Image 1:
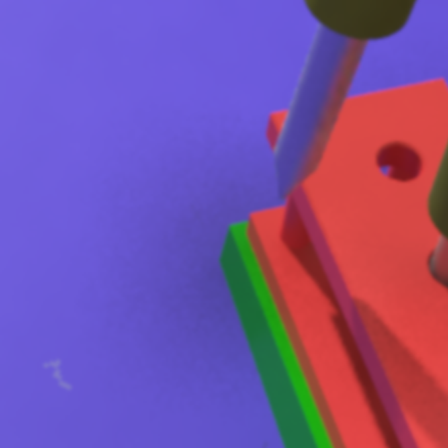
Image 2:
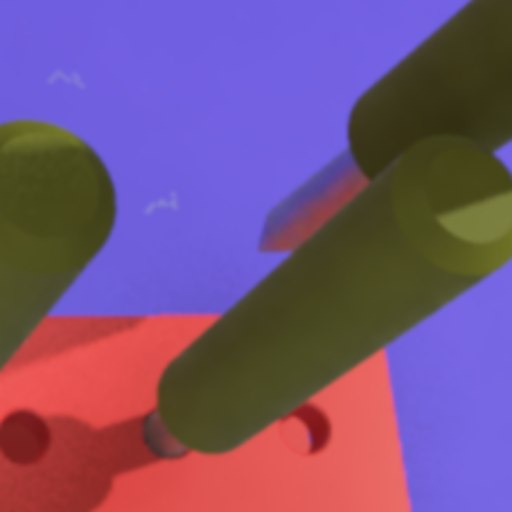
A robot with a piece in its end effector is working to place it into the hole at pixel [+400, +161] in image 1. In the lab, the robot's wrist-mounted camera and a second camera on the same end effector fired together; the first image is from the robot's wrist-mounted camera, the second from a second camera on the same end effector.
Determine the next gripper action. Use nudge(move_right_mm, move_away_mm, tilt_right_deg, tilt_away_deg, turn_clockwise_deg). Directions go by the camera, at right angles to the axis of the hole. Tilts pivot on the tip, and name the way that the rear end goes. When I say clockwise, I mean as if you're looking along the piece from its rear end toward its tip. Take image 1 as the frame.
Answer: nudge(14.0, 16.4, -5, -1, 0)
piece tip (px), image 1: [281, 196]
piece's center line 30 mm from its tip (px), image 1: [337, 50]
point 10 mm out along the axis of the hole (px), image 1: [414, 117]
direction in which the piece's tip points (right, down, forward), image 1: [-0.11, 0.64, 0.76]
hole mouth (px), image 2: [305, 427]
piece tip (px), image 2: [260, 248]
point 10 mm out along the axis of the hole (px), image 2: [339, 405]
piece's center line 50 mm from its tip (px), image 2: [455, 99]
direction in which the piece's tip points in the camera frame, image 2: [-0.31, 0.23, 0.92]
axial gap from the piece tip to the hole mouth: 0.0068 m
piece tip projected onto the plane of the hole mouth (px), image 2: [239, 268]
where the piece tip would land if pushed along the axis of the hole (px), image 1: [275, 225]
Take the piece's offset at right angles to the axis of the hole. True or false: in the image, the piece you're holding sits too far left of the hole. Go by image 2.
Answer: True
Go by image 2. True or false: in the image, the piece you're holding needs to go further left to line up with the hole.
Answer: False
